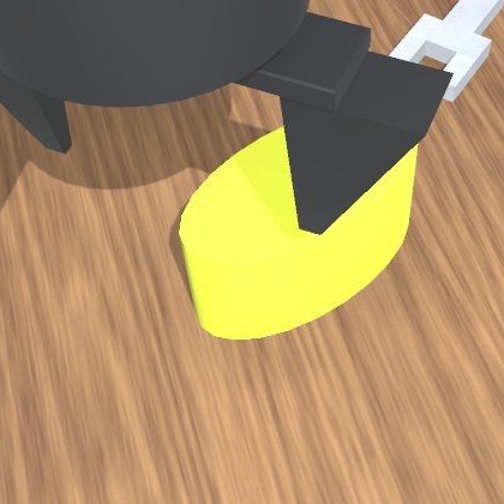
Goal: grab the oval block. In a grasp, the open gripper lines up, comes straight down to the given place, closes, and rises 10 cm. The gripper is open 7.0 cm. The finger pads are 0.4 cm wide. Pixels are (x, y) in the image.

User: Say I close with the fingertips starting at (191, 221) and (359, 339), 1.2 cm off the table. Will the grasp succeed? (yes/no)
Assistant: yes
